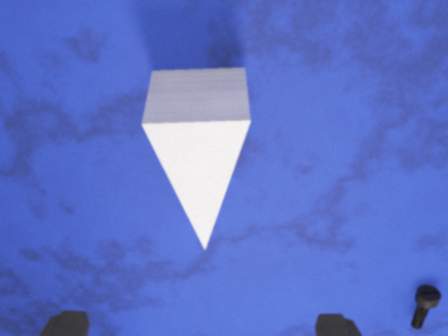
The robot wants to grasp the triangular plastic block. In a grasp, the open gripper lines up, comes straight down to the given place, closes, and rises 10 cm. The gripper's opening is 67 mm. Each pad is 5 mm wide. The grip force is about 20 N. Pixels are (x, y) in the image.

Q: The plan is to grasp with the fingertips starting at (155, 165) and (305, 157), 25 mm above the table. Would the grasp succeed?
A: Yes.
